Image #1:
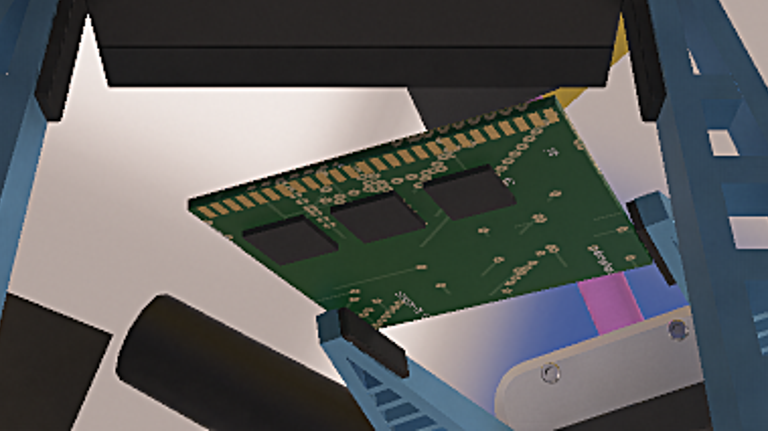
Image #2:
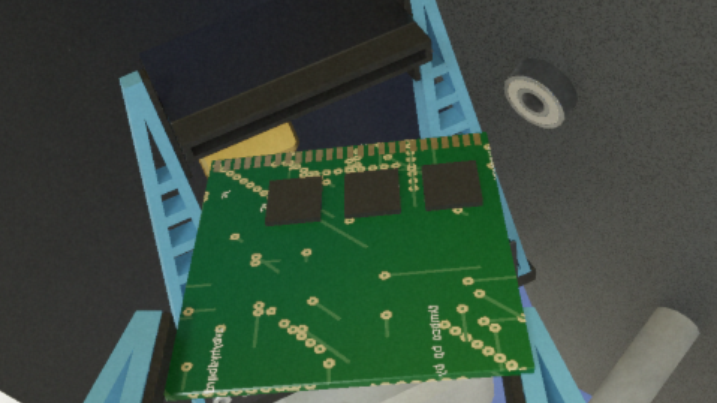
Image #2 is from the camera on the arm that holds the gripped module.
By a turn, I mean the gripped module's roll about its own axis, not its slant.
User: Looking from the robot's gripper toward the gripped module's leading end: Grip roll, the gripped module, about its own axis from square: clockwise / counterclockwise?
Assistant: counterclockwise
